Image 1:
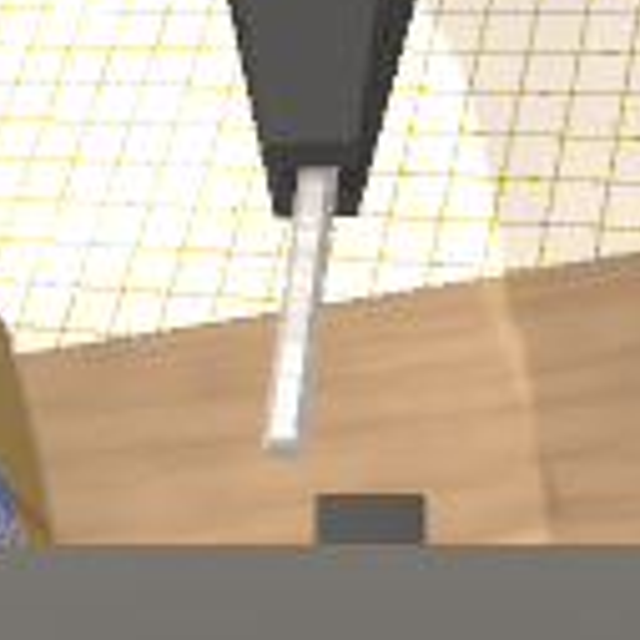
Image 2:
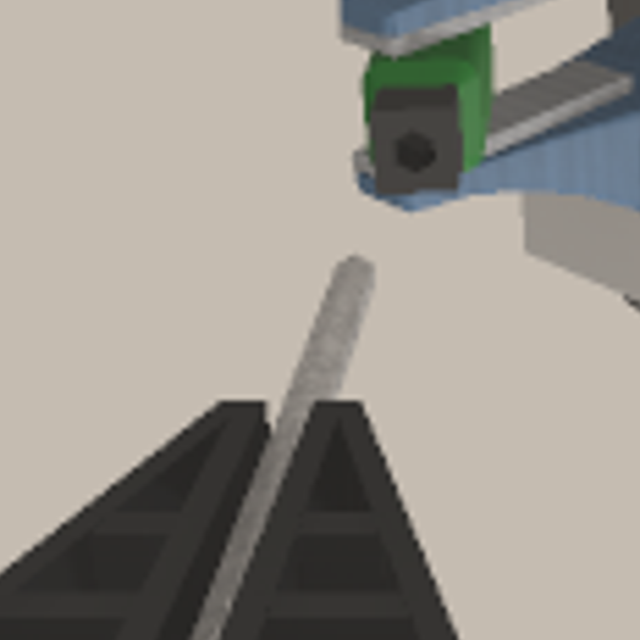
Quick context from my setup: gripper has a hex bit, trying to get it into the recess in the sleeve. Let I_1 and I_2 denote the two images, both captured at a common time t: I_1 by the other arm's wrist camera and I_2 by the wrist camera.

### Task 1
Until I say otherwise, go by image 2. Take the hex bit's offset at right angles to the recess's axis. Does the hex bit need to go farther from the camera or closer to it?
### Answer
Closer to the camera, by 7.0 mm.
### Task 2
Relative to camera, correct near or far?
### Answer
Near
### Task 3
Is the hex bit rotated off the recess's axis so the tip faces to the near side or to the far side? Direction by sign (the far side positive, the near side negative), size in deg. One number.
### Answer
5
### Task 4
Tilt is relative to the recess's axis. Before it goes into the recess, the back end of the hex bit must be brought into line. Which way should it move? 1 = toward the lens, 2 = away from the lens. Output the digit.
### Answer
2
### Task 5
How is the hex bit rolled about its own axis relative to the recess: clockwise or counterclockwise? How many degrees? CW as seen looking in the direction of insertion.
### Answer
Hard to tell from this view: probably between 29° clockwise and 3° counterclockwise. A closer look or another angle would help.
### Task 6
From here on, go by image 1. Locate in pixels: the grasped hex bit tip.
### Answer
[283, 449]
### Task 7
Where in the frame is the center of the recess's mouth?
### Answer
[368, 521]
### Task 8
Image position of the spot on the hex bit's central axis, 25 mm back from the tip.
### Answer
[314, 201]
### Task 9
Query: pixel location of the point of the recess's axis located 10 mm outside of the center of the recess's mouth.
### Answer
[365, 402]
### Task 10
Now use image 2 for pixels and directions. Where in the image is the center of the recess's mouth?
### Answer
[414, 151]
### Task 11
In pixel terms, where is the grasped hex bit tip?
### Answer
[356, 273]
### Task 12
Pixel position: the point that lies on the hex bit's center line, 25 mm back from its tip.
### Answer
[300, 429]
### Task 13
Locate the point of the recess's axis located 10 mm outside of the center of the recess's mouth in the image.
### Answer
[400, 207]
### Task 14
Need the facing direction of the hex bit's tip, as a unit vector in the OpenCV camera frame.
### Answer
[0.00, -0.24, 0.97]
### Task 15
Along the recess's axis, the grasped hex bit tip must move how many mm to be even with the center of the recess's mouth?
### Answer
8.7 mm
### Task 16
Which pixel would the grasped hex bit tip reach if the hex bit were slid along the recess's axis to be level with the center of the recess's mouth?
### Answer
[370, 222]
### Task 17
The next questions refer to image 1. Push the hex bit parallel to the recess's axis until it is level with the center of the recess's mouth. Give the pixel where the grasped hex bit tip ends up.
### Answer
[281, 551]
